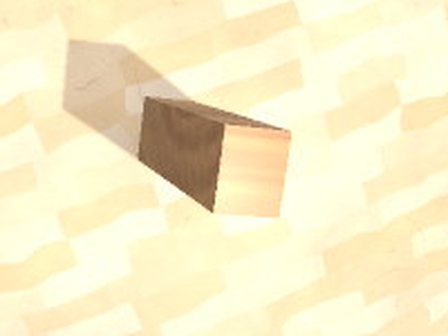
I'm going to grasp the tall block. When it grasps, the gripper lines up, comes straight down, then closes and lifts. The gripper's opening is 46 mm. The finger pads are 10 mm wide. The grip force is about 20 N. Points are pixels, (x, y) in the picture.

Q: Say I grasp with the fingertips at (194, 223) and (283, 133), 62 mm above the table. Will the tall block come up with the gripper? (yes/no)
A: no
